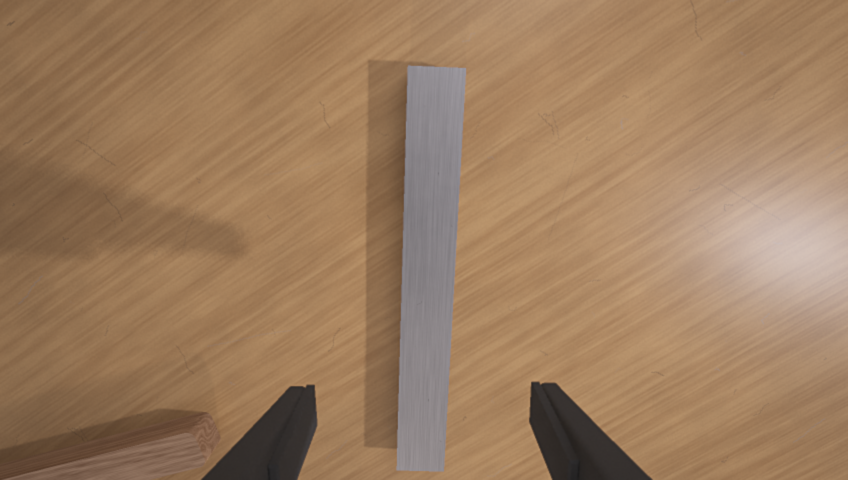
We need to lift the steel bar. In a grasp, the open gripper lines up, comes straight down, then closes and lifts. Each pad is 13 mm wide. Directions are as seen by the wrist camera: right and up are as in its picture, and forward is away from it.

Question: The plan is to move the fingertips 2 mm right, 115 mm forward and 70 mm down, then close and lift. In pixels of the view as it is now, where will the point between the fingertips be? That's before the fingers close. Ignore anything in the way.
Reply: (427, 448)

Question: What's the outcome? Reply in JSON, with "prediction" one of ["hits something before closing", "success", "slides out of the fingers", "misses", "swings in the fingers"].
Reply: {"prediction": "swings in the fingers"}

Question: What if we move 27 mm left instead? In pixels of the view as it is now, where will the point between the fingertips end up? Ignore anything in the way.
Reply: (328, 402)
